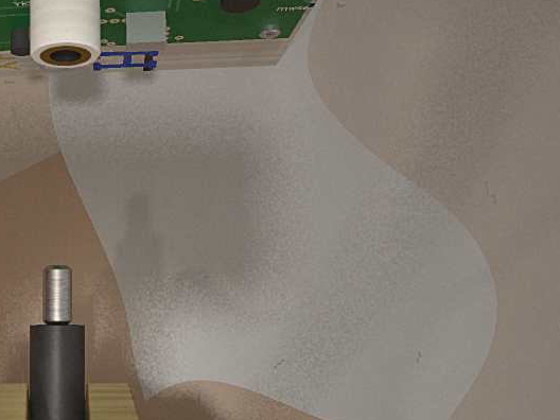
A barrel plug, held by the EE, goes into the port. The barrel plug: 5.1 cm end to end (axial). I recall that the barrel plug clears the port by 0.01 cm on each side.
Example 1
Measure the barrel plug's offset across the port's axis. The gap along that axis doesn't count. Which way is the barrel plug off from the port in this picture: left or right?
left
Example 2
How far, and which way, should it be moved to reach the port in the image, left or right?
1.9 mm right
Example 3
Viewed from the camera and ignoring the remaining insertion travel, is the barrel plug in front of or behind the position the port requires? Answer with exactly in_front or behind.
behind
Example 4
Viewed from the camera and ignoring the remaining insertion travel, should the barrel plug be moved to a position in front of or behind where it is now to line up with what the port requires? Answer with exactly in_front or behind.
in_front
